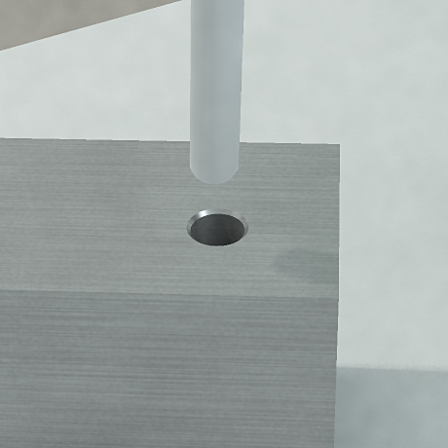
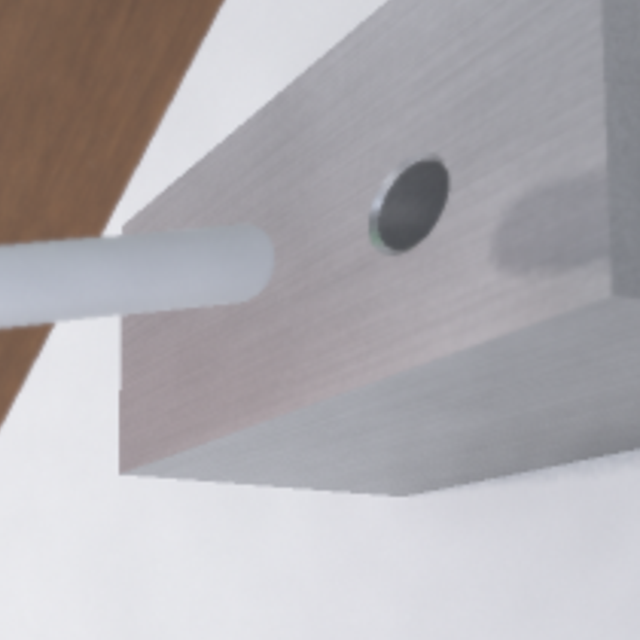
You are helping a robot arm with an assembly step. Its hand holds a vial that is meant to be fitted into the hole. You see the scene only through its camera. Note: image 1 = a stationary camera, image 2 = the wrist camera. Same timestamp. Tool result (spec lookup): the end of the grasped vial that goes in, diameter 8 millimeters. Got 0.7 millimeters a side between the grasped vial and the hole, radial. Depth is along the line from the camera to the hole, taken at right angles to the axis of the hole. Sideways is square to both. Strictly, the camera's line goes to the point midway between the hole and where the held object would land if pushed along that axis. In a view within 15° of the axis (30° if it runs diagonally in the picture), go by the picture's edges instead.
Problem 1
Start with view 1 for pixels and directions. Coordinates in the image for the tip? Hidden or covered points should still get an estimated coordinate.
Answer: (214, 167)
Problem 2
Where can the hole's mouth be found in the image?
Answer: (217, 227)
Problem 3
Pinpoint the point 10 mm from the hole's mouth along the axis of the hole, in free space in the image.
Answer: (216, 180)
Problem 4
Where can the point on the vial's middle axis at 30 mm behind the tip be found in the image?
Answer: (216, 34)
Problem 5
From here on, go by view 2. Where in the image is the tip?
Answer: (249, 263)
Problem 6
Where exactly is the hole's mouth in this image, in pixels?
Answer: (406, 204)
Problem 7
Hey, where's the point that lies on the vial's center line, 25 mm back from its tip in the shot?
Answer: (33, 284)
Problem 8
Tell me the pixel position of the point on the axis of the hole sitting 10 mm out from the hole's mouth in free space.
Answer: (323, 195)
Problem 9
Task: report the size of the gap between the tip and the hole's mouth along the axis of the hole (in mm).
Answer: 18.7 mm
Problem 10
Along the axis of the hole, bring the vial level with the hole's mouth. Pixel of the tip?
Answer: (408, 280)
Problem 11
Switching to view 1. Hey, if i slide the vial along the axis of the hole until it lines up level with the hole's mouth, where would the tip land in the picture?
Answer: (215, 258)
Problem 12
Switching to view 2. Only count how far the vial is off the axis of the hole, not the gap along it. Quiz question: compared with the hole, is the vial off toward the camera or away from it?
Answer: Toward it
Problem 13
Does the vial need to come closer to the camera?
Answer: No.
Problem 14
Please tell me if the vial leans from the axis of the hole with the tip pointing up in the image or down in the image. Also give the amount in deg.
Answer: up, 9.4 degrees
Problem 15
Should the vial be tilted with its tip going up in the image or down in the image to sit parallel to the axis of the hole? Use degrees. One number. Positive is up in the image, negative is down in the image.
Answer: -9.4
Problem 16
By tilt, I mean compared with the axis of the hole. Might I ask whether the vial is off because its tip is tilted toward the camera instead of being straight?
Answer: No
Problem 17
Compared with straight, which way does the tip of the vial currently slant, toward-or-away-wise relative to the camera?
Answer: Away from the camera
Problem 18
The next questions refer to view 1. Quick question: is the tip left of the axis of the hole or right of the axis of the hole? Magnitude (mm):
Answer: left, 0.4 mm
